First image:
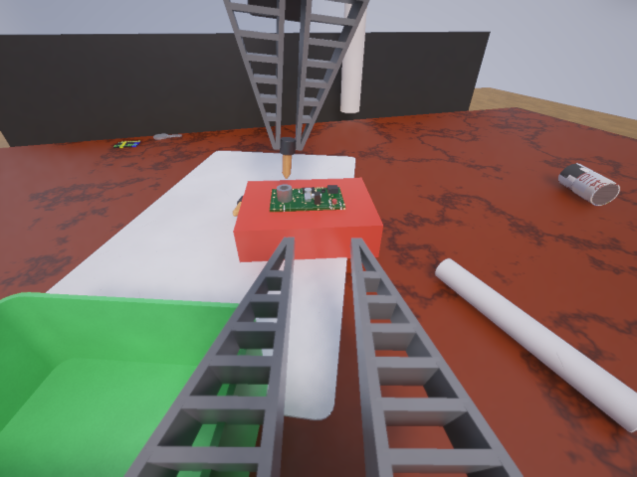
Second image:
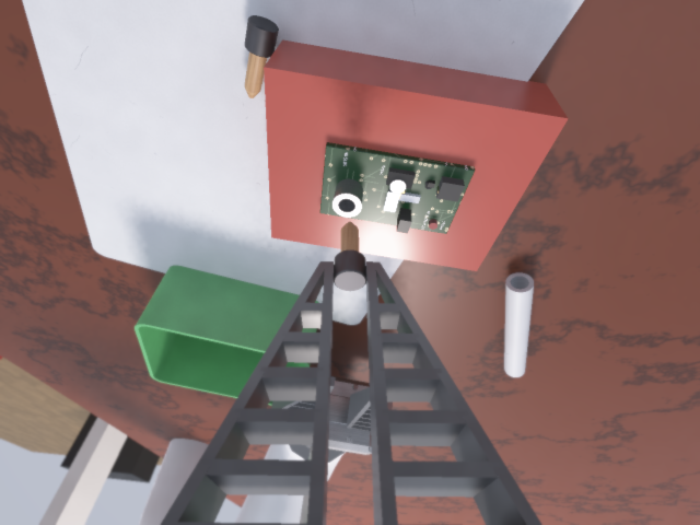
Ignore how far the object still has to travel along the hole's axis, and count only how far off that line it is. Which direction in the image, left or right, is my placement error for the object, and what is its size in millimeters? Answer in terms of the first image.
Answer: Right, 2.3 mm
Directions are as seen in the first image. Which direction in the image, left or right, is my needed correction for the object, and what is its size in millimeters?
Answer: Left, 2.3 mm
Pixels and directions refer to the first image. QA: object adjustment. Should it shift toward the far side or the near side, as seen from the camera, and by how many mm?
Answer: Far side, 1.8 mm
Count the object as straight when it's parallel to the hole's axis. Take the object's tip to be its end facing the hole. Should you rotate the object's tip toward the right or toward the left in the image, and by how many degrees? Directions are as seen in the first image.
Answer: Toward the right, 6°
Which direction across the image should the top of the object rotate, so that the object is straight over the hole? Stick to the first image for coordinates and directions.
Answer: Left
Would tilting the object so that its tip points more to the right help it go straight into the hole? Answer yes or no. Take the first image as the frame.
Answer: yes
